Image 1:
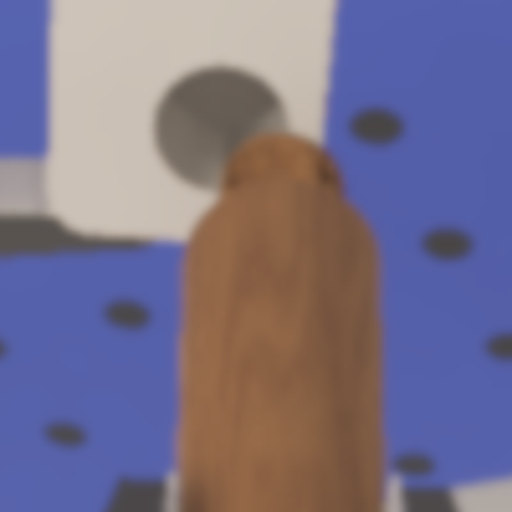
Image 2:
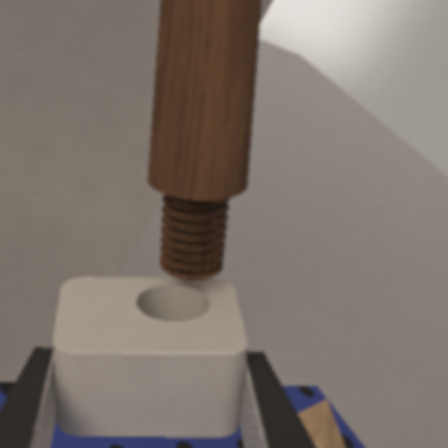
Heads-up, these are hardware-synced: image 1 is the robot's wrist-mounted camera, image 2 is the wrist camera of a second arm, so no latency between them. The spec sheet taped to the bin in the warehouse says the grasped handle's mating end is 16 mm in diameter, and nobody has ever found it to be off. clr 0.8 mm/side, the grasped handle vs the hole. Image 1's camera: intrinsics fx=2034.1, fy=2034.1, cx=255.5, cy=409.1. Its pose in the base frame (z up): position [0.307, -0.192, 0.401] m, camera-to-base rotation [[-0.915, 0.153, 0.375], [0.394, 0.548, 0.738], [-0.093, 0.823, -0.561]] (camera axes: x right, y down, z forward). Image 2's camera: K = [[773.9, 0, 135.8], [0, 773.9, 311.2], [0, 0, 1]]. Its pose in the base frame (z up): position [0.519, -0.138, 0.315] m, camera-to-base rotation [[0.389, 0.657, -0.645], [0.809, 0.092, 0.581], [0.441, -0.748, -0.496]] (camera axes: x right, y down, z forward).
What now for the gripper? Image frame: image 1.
Shift the grasped handle 8 mm left and 5 mm toward the camera. Then slide it straight in.
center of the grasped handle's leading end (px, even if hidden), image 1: (282, 187)
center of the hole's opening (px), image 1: (221, 130)
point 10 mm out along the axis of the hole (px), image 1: (218, 162)
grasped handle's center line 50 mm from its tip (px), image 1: (281, 393)
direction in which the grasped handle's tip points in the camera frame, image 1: [0.01, -0.52, 0.85]
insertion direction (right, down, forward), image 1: [0.02, -0.51, 0.86]
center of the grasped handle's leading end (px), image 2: (191, 266)
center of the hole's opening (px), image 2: (172, 302)
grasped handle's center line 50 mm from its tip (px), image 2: (206, 55)
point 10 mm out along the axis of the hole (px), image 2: (174, 265)
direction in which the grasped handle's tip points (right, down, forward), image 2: [-0.03, 0.86, 0.51]
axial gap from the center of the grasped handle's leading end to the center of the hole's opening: 6 mm
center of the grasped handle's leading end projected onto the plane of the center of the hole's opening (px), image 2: (189, 286)
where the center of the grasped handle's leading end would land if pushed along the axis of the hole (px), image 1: (282, 169)
